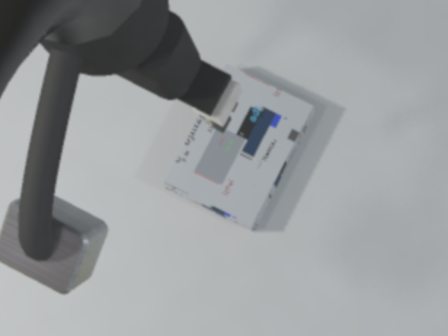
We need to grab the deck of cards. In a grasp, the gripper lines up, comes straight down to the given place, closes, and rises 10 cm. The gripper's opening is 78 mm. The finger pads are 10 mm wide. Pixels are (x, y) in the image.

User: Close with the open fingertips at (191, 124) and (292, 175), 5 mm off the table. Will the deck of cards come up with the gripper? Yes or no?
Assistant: Yes
